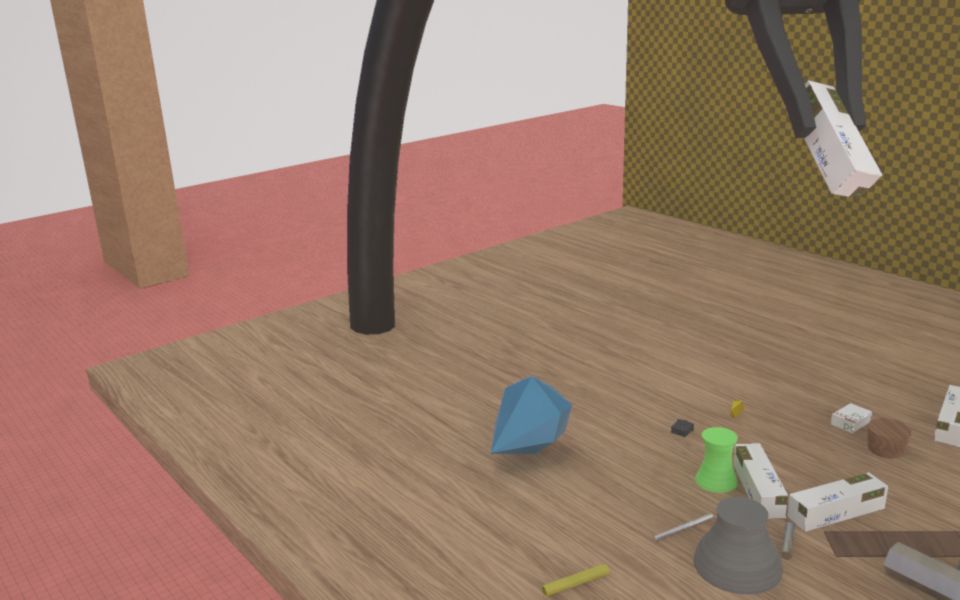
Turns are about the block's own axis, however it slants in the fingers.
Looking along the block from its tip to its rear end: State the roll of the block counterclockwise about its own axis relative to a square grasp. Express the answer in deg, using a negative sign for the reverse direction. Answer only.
-18
